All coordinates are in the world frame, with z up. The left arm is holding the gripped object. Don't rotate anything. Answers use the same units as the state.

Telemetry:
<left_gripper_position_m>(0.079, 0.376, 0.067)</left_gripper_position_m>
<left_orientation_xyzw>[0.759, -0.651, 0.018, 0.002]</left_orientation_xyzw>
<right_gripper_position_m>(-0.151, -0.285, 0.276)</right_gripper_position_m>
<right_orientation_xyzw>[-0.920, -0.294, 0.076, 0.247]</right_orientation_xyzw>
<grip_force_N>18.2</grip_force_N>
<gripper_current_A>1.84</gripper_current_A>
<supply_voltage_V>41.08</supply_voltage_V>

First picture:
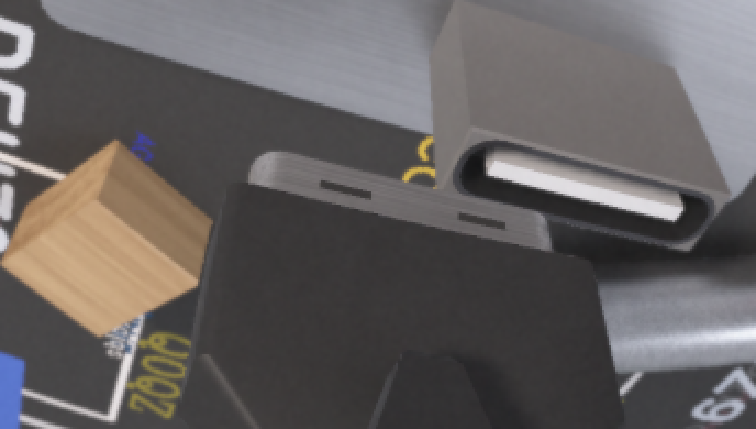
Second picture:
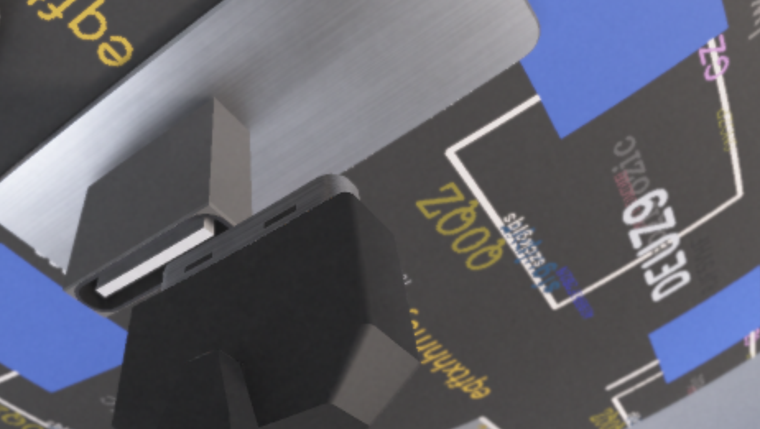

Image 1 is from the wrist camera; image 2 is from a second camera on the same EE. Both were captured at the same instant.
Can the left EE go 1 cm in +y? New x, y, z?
(0.079, 0.386, 0.067)

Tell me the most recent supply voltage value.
41.08 V

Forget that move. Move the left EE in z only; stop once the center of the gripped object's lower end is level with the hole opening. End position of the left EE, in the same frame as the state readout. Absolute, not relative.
(0.079, 0.376, 0.059)
